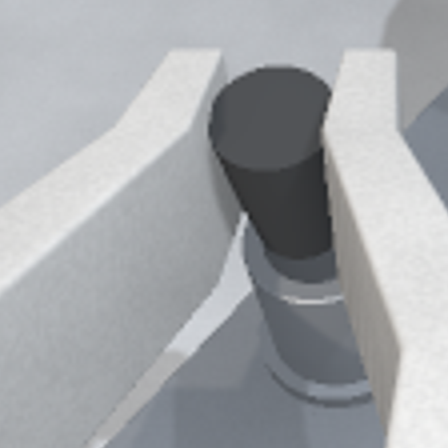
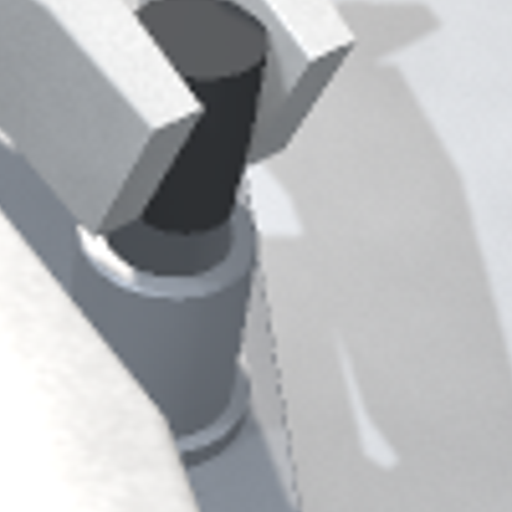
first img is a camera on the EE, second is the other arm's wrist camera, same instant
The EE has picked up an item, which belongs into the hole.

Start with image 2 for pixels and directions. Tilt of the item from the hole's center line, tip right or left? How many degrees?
Right, 1.6°
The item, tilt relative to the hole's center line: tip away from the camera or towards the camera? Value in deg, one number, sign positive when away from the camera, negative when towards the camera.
-1.6
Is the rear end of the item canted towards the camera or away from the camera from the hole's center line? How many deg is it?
Away, 1.6°
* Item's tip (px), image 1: [303, 219]
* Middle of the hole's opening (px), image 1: [319, 235]
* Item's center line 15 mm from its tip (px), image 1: [283, 153]
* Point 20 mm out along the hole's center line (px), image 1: [295, 144]
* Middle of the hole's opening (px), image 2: [167, 230]
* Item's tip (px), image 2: [180, 197]
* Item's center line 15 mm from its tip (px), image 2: [191, 91]
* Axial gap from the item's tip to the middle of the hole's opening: 4 mm
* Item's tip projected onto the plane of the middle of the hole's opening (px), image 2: [176, 224]
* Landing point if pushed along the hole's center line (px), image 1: [308, 236]
